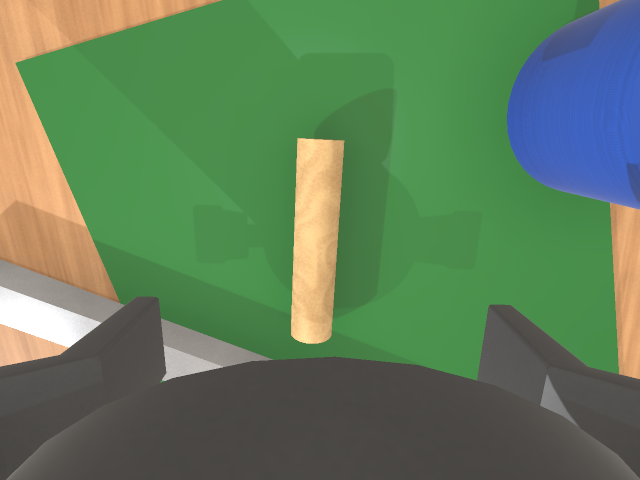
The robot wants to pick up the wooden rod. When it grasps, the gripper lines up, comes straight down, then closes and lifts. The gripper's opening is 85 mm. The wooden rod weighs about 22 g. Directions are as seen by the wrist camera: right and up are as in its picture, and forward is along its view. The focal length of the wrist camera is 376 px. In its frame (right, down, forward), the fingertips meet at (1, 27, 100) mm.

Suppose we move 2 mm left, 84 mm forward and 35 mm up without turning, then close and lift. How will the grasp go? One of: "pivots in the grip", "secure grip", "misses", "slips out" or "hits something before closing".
secure grip
